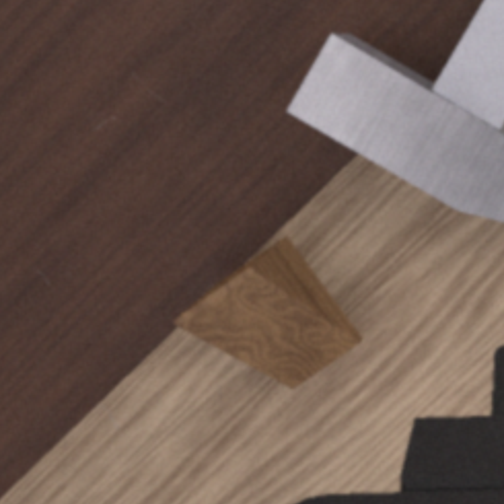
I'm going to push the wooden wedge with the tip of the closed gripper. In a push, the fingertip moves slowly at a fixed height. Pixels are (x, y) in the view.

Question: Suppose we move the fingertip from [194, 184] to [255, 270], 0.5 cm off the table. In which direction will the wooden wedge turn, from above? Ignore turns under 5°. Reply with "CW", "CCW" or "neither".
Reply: neither
